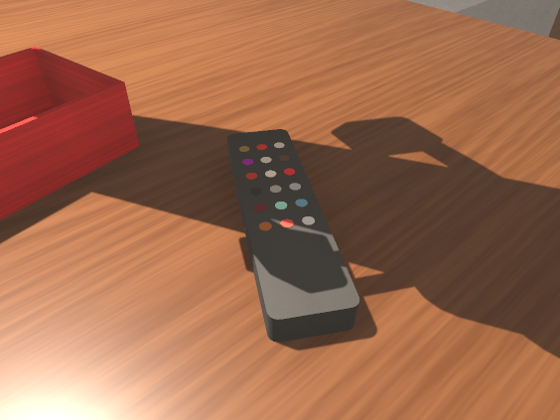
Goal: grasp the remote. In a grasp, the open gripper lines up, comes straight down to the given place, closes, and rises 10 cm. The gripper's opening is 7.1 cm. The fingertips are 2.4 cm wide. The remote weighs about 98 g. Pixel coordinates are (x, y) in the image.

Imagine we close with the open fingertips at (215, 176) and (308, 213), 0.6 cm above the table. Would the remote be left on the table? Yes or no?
Yes
